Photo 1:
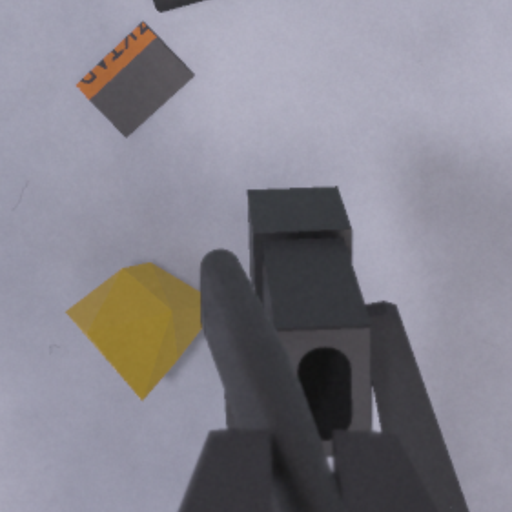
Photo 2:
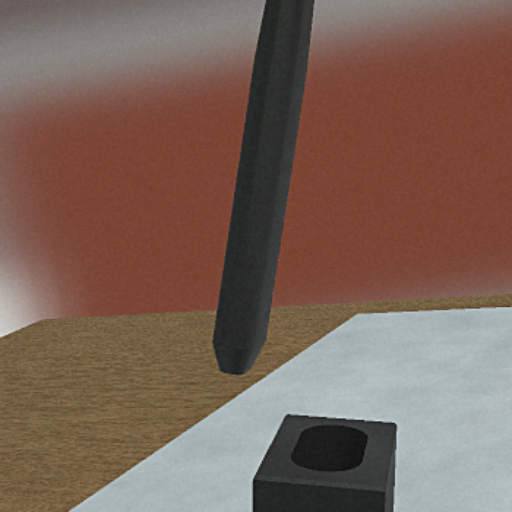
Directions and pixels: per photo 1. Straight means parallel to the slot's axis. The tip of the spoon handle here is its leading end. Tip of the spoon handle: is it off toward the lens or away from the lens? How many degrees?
Away from the lens, 5°
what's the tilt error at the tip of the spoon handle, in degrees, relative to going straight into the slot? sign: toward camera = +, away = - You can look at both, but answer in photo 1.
-5°
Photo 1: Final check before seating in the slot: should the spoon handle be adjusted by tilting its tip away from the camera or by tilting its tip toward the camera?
It should be adjusted by tilting its tip 5° toward the camera.
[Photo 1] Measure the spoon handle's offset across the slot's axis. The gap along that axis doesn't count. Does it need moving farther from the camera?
Yes.
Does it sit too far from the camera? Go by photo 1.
No.
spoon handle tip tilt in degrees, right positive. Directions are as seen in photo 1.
-7
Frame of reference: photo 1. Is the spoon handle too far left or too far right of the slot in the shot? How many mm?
Left, 13.6 mm
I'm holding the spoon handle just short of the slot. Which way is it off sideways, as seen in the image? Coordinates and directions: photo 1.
Left.
